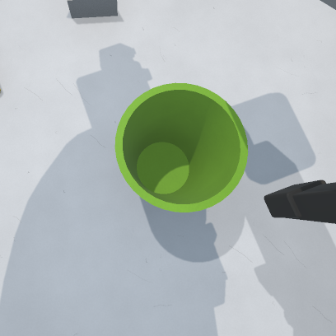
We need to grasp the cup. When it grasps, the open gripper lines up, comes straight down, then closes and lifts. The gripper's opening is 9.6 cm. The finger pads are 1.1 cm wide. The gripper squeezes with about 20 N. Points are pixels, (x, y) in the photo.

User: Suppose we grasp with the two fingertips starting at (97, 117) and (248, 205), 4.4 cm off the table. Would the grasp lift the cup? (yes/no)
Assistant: yes
